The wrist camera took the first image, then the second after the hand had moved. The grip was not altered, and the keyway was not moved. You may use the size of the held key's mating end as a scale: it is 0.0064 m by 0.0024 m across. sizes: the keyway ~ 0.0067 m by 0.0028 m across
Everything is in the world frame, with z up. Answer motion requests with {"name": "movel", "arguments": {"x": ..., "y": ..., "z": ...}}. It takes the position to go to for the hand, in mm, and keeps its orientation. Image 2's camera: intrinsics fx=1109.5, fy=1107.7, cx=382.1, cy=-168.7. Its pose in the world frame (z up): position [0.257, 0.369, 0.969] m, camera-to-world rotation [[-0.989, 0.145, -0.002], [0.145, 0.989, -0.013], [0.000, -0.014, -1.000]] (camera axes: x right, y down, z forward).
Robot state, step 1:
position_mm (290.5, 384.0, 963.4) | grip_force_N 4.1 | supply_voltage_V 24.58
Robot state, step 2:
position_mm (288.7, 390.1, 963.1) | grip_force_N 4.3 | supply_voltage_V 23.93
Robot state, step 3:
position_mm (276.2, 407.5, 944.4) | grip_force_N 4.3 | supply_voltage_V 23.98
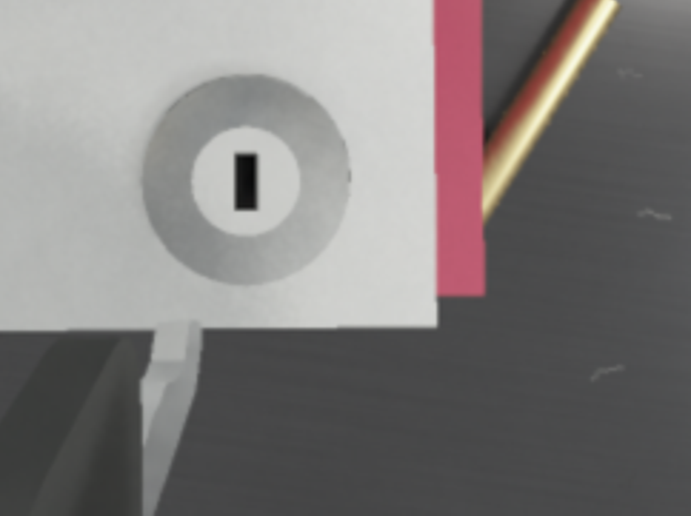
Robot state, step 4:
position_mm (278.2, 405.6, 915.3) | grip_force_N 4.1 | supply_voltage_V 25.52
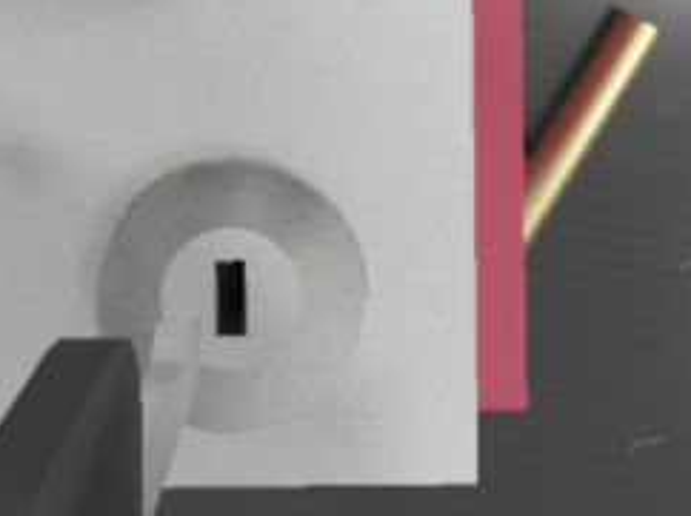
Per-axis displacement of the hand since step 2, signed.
(-10.5, 15.5, -47.8)
